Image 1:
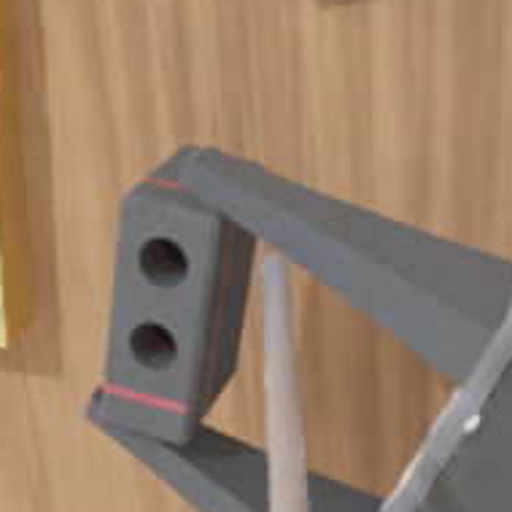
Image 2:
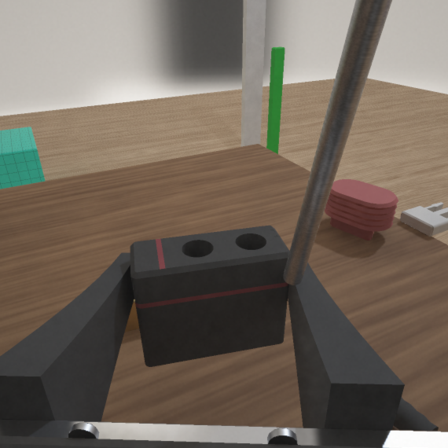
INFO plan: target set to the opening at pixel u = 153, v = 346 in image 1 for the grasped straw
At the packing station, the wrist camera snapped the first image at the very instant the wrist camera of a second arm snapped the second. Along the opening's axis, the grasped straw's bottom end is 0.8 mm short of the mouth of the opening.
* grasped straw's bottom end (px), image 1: (275, 266)
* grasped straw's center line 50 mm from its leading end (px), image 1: (282, 387)
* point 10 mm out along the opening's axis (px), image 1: (136, 365)
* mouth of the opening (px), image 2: (197, 248)
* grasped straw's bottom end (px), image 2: (292, 277)
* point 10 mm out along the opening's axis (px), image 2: (196, 220)
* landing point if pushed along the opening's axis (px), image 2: (292, 279)
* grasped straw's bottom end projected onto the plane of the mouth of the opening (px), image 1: (276, 265)
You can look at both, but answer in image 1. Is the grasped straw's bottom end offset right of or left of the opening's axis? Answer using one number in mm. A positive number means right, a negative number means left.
+25.6
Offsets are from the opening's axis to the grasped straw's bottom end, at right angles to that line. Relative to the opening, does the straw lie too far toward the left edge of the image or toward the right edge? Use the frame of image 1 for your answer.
It lies too far toward the right edge.
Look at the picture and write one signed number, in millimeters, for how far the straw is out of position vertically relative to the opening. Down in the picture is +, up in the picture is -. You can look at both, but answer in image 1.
-17.8 mm
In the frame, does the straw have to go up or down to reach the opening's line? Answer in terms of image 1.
It has to go down in the frame.
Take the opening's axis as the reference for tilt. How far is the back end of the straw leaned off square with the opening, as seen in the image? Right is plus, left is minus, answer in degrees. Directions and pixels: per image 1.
15°
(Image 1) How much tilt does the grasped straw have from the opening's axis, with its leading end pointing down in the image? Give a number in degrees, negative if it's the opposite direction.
-3
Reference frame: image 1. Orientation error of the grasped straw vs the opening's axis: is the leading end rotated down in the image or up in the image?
up
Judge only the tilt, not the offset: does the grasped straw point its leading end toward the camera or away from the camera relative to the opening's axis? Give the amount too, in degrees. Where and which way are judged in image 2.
away, 15°
